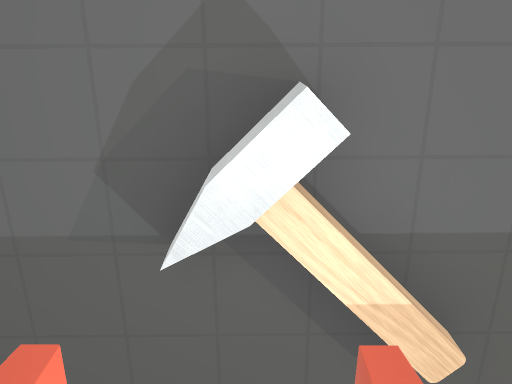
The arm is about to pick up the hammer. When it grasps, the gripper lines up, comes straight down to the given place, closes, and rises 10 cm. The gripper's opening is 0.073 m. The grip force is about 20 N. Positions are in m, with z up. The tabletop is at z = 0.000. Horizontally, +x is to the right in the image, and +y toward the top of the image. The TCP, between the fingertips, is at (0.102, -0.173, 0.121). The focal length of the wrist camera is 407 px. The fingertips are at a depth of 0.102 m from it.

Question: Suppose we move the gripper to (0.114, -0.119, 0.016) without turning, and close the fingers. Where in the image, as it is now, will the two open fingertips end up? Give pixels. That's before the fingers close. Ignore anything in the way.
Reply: (175, 99) and (337, 100)

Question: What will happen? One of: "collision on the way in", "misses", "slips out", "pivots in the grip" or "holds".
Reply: slips out
